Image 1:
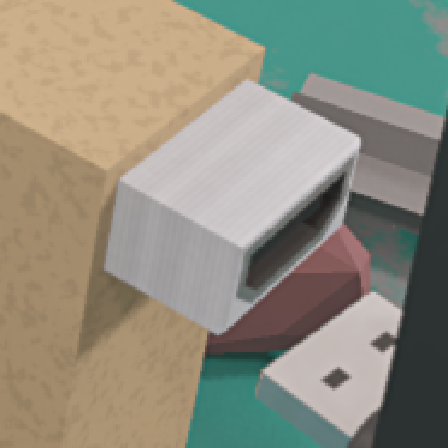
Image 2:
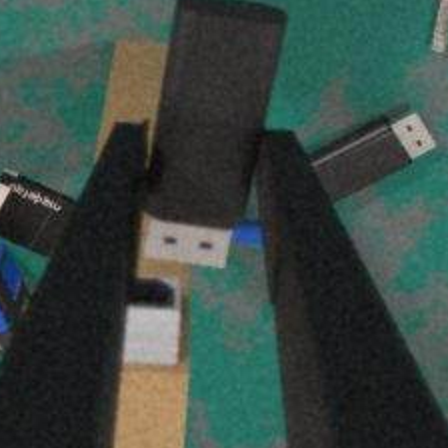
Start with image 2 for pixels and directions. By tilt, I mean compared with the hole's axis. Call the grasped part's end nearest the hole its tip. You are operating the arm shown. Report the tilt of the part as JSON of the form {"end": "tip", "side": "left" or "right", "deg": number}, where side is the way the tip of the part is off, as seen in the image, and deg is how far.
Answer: {"end": "tip", "side": "left", "deg": 6.2}
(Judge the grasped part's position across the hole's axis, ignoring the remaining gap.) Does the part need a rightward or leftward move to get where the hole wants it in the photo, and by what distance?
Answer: Leftward, 9.7 mm
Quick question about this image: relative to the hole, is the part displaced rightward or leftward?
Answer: It's displaced rightward.
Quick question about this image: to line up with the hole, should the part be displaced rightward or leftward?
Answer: It should be displaced leftward.
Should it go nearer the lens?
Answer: Yes
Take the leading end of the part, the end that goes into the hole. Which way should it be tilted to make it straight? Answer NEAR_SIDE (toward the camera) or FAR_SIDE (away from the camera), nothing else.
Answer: FAR_SIDE
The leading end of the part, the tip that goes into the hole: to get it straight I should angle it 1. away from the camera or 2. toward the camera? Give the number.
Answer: 1
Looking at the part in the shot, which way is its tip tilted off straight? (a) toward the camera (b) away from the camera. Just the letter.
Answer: a
